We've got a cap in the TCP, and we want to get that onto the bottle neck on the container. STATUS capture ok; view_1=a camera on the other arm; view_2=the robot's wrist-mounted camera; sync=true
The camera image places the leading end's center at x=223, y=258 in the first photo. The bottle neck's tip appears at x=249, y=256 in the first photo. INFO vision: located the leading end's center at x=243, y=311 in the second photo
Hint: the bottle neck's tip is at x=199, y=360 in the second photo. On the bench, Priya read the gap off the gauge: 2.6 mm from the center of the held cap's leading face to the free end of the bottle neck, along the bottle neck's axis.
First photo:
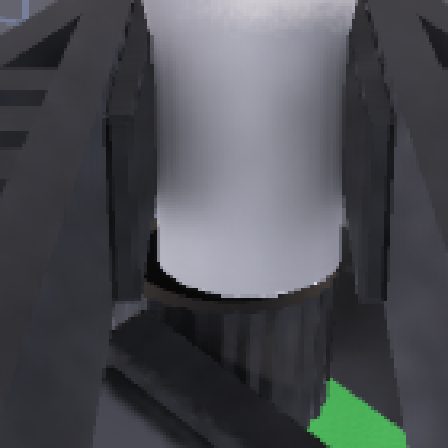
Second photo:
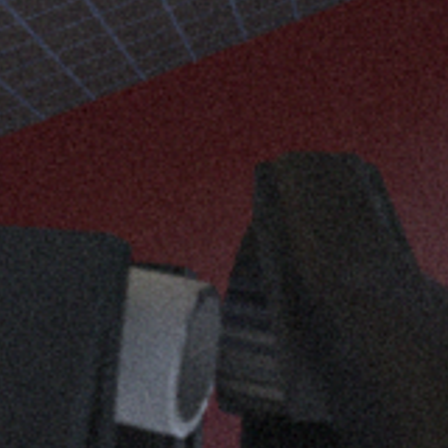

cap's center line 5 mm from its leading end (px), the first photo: x=219, y=312
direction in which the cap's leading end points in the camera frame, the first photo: [0.06, -0.96, -0.27]
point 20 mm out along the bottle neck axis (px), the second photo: x=414, y=407
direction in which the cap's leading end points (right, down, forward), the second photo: [-0.95, -0.16, 0.28]
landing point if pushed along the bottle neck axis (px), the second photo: x=217, y=306
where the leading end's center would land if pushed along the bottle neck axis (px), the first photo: x=222, y=228

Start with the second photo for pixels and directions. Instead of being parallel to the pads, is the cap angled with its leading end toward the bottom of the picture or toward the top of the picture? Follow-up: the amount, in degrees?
Unclear from this view: probably between 25° up and 4° down. A closer look or another angle would help.

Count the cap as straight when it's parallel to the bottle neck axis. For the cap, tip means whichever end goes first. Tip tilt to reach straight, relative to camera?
4° away from the camera.

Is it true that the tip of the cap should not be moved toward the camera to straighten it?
Yes

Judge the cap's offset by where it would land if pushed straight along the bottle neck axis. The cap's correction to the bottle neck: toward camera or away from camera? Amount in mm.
Toward camera, 2.3 mm.
